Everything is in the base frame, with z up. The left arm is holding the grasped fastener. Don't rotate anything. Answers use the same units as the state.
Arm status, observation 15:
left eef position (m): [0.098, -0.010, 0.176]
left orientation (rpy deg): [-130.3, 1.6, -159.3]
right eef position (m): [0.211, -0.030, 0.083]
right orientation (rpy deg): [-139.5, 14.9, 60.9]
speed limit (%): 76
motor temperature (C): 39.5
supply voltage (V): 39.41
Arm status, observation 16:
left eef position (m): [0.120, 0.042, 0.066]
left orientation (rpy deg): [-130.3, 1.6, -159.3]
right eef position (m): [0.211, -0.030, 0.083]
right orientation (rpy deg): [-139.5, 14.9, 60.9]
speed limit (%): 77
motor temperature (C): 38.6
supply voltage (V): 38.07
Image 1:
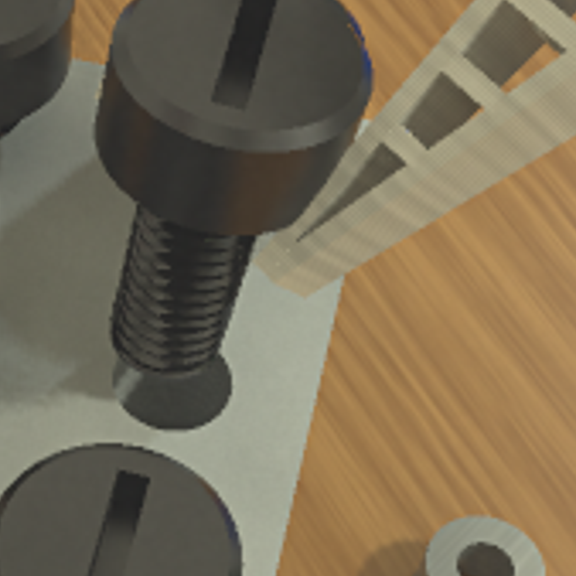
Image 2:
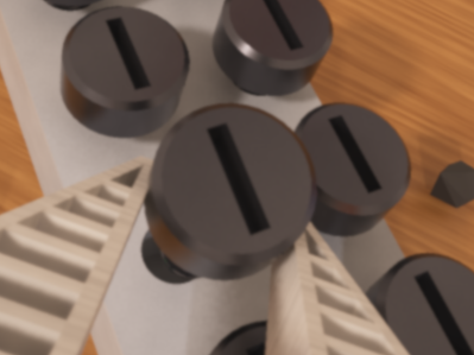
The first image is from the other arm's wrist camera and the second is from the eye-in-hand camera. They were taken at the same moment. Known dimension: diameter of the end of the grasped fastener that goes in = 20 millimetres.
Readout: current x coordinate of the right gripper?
0.211 m
